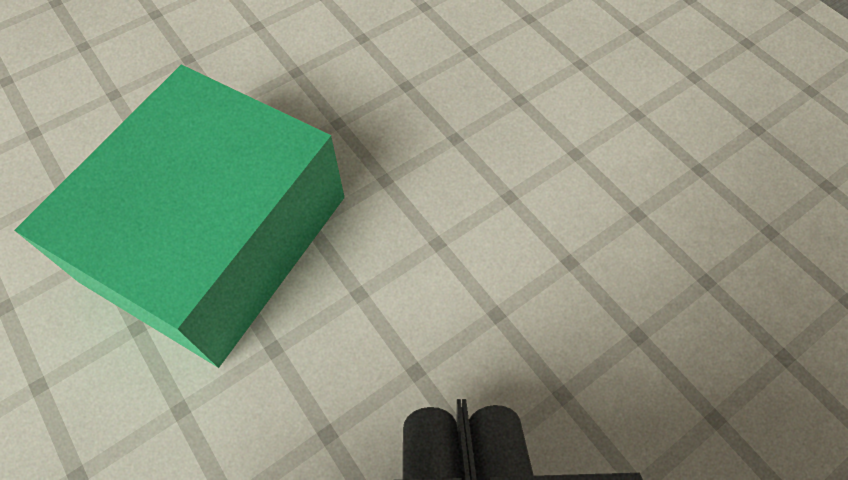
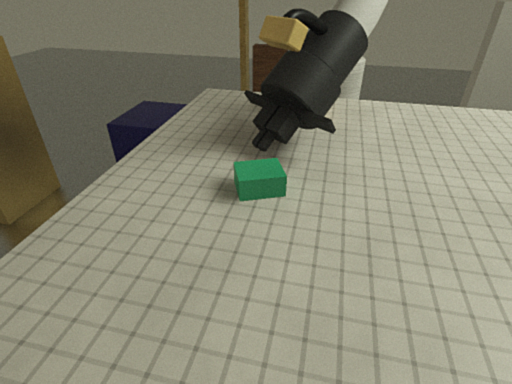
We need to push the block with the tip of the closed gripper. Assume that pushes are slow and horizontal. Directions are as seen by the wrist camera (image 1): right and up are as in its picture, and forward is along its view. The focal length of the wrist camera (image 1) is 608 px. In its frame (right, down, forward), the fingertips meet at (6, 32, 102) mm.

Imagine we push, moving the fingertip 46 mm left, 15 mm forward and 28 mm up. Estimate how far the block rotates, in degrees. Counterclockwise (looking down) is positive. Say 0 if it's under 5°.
-24
